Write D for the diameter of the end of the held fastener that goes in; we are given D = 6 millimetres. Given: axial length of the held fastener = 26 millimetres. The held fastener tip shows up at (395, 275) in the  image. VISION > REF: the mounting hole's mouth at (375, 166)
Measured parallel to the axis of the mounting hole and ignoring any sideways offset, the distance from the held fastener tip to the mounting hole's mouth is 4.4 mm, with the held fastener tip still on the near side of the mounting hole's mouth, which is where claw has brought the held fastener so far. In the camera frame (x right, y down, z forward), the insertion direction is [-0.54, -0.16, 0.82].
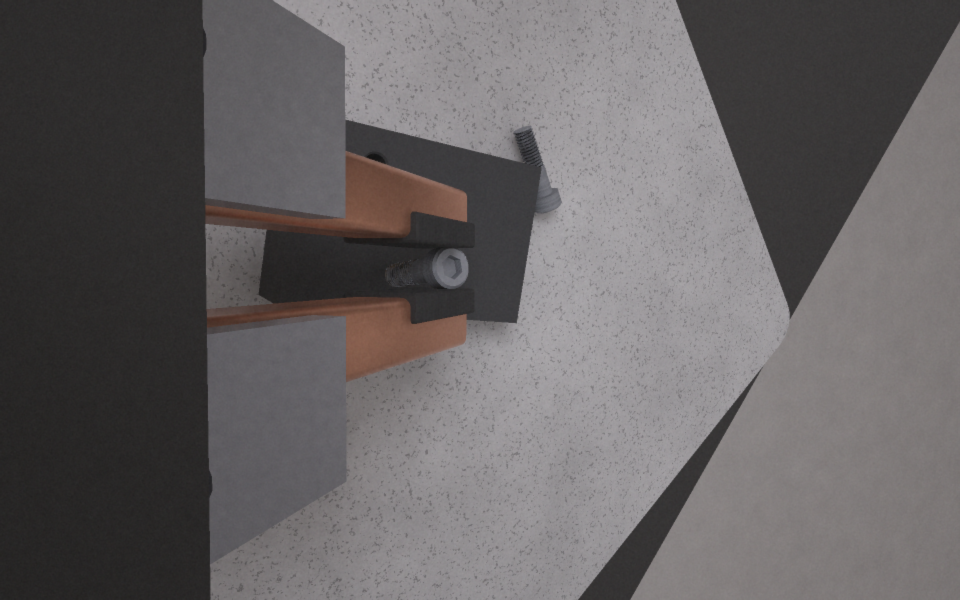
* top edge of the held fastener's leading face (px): (395, 263)
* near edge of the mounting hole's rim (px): (363, 164)
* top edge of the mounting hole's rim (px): (377, 153)
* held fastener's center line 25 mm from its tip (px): (450, 267)
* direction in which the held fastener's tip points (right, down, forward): [-0.58, 0.04, 0.82]
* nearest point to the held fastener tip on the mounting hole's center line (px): (382, 166)
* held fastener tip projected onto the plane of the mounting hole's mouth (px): (387, 273)
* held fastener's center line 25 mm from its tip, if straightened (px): (445, 290)
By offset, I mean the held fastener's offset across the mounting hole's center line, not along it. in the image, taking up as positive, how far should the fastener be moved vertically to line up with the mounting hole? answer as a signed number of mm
+25.4 mm
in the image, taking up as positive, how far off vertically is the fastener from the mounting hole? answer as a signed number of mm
-25.4 mm
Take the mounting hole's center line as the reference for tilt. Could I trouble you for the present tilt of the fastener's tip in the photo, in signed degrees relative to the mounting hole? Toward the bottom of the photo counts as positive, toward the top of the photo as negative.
+11°
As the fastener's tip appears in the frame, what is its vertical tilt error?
Tip tilted down
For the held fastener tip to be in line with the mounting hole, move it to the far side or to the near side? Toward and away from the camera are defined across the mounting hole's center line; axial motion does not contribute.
near side
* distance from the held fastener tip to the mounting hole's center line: 26.3 mm
